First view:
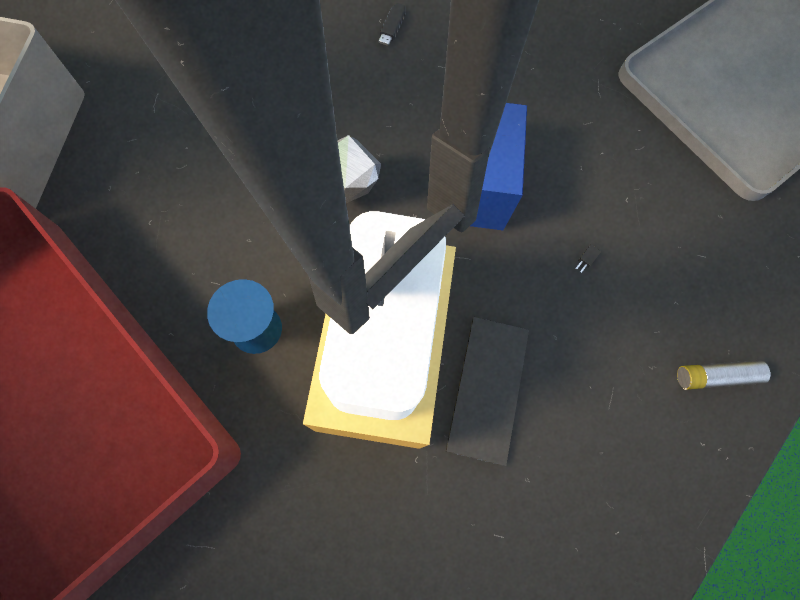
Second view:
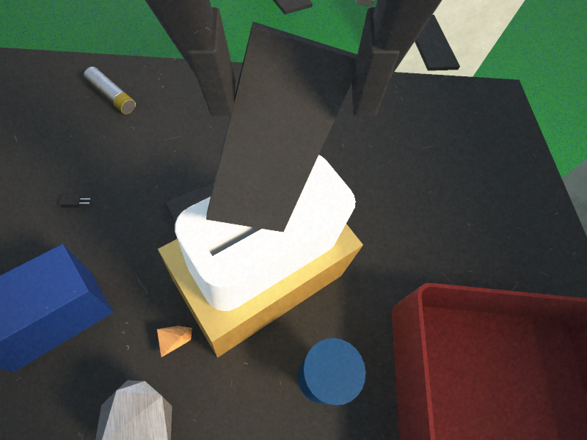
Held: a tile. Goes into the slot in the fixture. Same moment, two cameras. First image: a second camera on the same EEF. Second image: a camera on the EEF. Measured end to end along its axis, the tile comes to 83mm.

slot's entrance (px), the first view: (384, 267)
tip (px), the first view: (384, 261)
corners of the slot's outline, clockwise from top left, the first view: (385, 230), (396, 231), (383, 306), (371, 304)
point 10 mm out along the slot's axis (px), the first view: (384, 258)
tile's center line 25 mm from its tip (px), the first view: (390, 260)
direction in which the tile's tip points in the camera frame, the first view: [-0.12, -0.06, 0.99]
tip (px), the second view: (245, 222)
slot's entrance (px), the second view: (243, 233)
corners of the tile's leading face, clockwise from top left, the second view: (206, 212), (282, 225), (283, 232), (206, 219)
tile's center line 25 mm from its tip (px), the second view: (260, 181)
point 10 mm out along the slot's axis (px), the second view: (243, 224)
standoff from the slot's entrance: 10.0 mm
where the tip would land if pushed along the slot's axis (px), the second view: (245, 232)
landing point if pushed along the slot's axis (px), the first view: (384, 270)

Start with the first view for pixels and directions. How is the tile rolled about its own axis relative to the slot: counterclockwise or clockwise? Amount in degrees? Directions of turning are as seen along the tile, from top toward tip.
34 degrees clockwise

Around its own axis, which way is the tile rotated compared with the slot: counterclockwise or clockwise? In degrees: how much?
34 degrees clockwise

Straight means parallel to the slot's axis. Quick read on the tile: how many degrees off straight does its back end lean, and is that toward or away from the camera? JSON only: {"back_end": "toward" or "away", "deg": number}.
{"back_end": "toward", "deg": 20}

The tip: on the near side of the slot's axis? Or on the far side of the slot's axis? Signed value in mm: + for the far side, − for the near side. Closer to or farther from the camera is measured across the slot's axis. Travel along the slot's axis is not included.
-1.2

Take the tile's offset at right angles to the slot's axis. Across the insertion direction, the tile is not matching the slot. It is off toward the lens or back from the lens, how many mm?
Toward the lens, 1.2 mm.

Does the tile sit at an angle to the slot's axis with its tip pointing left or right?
left

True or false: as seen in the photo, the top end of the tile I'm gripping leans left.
False

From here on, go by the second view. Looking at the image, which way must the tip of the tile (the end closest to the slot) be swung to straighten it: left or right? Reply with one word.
right

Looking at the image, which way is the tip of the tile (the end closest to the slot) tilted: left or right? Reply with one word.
left

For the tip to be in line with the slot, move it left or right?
left
